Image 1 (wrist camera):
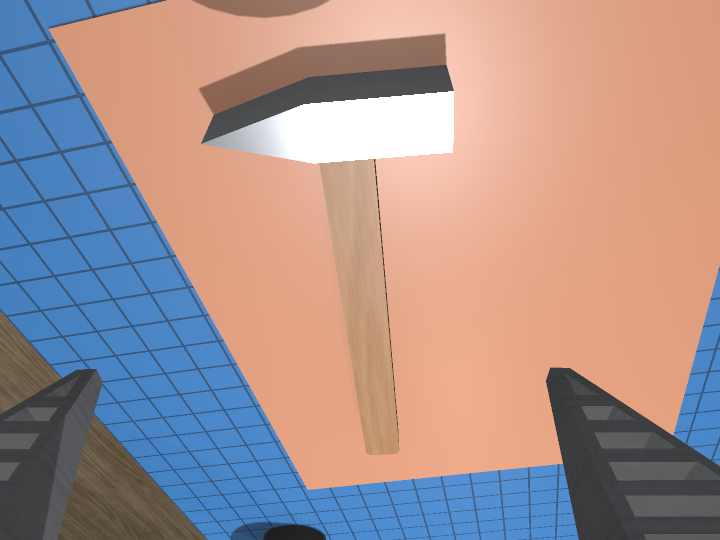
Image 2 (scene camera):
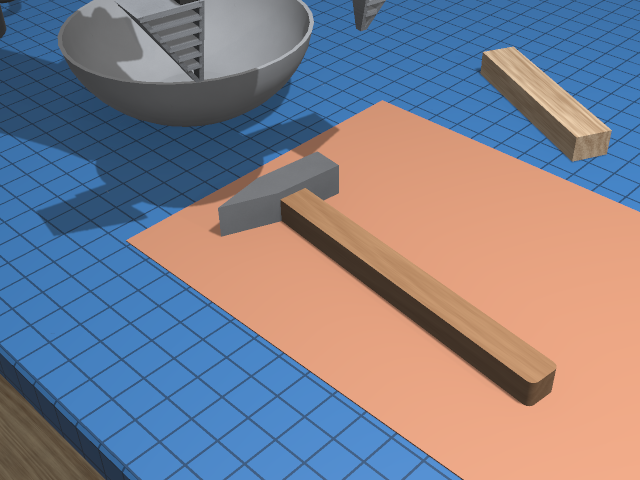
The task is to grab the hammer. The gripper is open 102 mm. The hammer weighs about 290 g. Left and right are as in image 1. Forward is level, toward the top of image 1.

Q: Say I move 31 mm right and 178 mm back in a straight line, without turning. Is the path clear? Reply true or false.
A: true
